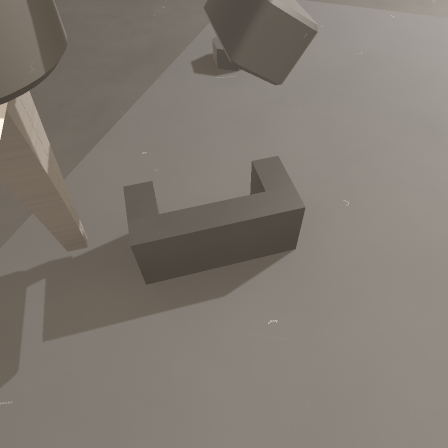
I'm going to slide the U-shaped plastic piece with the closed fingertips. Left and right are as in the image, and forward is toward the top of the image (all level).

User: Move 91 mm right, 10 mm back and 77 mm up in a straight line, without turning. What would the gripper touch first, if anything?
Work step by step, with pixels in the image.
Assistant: Path of the gripper's tip: (78, 246) to (261, 135)
Height above the table: 7 mm to 83 mm
After 36 mm, a finger hits the U-shaped plastic piece at (126, 213).
Answer: The U-shaped plastic piece
